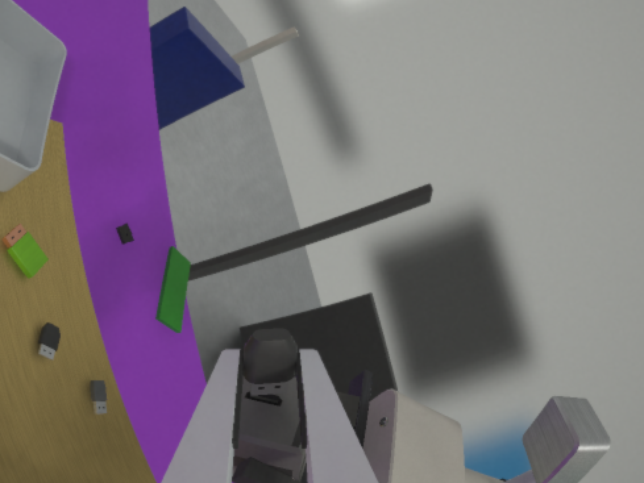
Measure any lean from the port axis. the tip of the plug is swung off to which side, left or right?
left

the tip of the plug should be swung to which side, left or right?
right

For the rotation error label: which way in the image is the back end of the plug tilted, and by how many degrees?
Right, 2.1°

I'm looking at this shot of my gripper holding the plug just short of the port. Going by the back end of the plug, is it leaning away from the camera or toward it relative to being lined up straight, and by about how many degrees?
Away from the camera, 2.6°

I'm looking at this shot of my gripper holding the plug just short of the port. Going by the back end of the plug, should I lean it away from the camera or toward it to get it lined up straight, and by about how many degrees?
Toward the camera, 2.6°

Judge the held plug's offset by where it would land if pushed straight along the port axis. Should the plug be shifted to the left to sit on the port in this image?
Yes

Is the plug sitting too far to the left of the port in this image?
No

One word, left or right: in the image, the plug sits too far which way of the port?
right

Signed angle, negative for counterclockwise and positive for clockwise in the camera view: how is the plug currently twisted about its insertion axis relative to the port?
-25.1°
